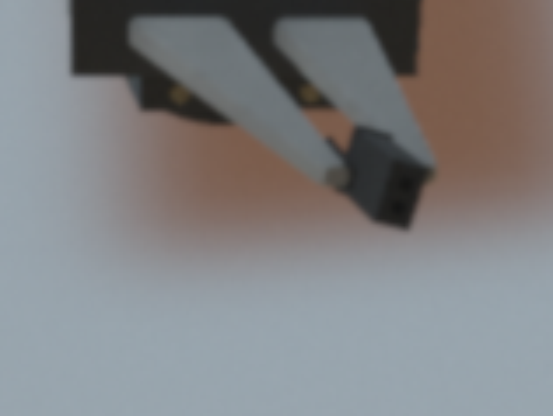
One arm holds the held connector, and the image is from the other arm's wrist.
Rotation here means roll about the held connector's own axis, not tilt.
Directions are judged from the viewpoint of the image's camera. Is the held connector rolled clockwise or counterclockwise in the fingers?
Clockwise

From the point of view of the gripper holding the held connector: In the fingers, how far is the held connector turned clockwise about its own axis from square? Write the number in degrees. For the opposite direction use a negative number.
-16
